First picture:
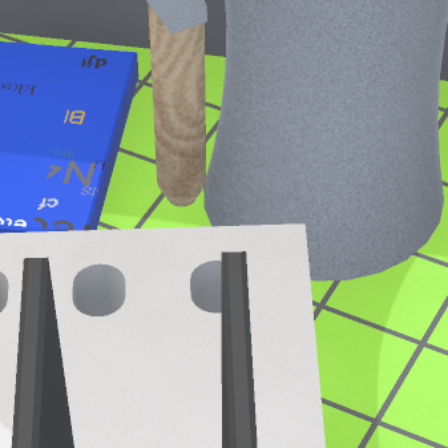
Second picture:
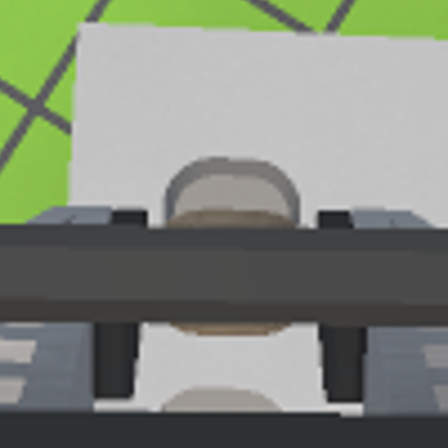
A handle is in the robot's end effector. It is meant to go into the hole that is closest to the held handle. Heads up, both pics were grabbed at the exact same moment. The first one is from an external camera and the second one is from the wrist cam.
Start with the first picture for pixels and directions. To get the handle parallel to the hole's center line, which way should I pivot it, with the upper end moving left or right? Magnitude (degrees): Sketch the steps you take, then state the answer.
Bottom at (181, 192)
20 mm back along its center line: (178, 90)
If it were straight, that would be at (178, 90)
The difference has a component of 0.0 px left
At about 6.84 px/mm, that's 0.0 / 6.84 = 0.0 mm
Its upper end leans asin(0.0 / 20) = 0° that way
Answer: 0 degrees
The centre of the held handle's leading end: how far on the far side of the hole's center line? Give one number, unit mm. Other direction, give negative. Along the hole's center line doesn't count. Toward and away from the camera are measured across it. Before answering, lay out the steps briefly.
Bottom at (181, 192), hole at (216, 286)
Gap along the axis ≈ 21.7 mm
Pushed straight in, it lands at (184, 288)
Its miss has a component of 1.0 px closer to the camera
Scale that way ≈ 4.33 px/mm
Offset = 1.0 / 4.33 = 0.2 mm
Answer: -0.2
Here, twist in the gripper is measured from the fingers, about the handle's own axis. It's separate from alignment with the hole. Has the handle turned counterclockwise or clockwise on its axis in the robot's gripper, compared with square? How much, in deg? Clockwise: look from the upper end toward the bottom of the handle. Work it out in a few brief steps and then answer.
Across its bottom, its midline runs from (167, 193) to (196, 191)
Square in the fingers, that would run from (167, 193) to (196, 191)
So it's rolled about 0°
Answer: 0 degrees
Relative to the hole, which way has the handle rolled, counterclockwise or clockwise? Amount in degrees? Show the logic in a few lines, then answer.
Across its bottom, its midline runs from (167, 193) to (196, 191)
Matched to the hole, that would run from (167, 192) to (196, 191)
So it's rolled about 2° counterclockwise
Answer: Counterclockwise, 2 degrees
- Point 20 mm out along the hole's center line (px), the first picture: (216, 198)
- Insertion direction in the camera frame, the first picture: [0.04, 0.58, 0.81]
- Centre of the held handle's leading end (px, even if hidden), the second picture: (230, 272)
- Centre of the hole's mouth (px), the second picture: (231, 209)
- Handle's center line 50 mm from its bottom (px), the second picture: (230, 272)
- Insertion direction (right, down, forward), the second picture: [-0.02, 0.11, 0.99]
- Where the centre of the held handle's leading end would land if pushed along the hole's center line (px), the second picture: (230, 272)
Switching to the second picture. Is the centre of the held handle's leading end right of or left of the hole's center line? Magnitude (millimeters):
Left, 0.1 mm
